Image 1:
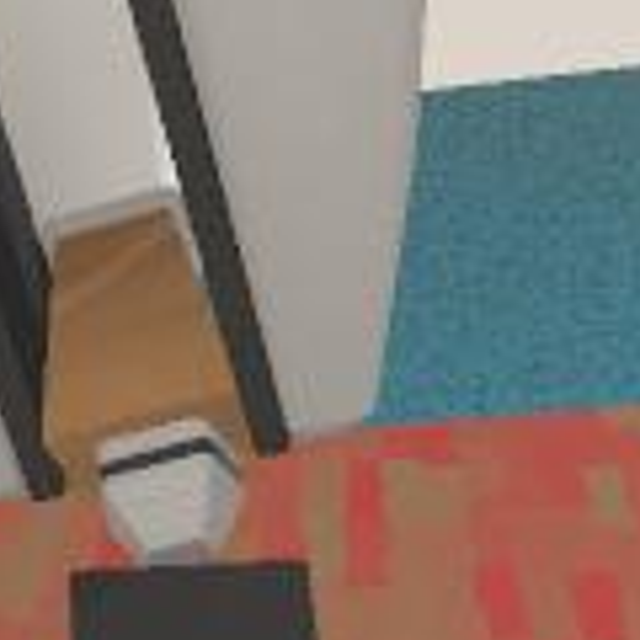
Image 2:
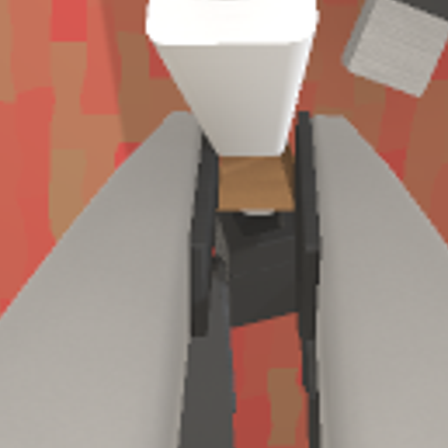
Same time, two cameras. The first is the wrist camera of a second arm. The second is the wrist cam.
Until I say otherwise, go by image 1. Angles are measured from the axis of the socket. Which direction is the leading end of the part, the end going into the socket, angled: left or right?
right
